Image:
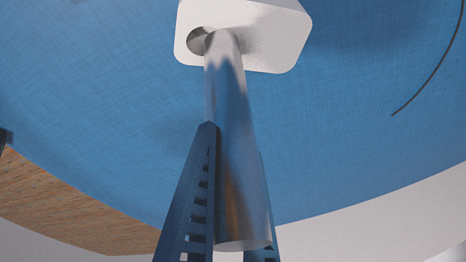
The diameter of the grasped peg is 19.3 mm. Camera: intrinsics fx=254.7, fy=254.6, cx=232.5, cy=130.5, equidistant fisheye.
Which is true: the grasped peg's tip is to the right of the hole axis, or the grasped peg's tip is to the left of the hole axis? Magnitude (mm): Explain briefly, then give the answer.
Tip at (221, 44), hole at (204, 41)
Gap along the axis ≈ 0.4 mm
Pushed straight in, it lands at (221, 43)
Its miss has a component of 16.6 px to the right
Scale that way ≈ 1.83 px/mm
Offset = 16.6 / 1.83 = 9.1 mm
Answer: right, 9.1 mm
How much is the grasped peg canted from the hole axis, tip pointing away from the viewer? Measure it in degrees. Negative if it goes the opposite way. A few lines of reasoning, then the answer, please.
Tip at (221, 44)
50 mm back along its center line: (227, 112)
If it were straight, that would be at (231, 111)
The difference has a component of 0.0 px toward the viewer
At about 1.59 px/mm, that's 0.0 / 1.59 = 0.0 mm
Its rear end leans asin(0.0 / 50) = 0° that way
Answer: 0
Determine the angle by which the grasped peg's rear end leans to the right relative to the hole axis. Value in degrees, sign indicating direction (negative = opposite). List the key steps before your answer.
Tip at (221, 44)
50 mm back along its center line: (227, 112)
If it were straight, that would be at (231, 111)
The difference has a component of 3.4 px to the left
At about 2.44 px/mm, that's 3.4 / 2.44 = 1.4 mm
Its rear end leans asin(1.4 / 50) = 2° that way, so its tip points to the right
Answer: -2
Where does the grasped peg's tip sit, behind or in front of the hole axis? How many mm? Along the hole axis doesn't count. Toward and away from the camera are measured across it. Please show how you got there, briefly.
Tip at (221, 44), hole at (204, 41)
Gap along the axis ≈ 0.4 mm
Pushed straight in, it lands at (221, 43)
Its miss has a component of 3.6 px away from the viewer
Scale that way ≈ 1.5 px/mm
Offset = 3.6 / 1.5 = 2.4 mm
Answer: behind, 2.4 mm
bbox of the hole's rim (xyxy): [185, 25, 222, 56]
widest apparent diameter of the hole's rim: 37 px
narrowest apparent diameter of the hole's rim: 30 px
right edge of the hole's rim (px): (222, 39)
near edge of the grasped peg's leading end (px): (220, 29)
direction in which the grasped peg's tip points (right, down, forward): [-0.09, -0.80, 0.59]
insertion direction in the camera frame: [-0.11, -0.80, 0.59]
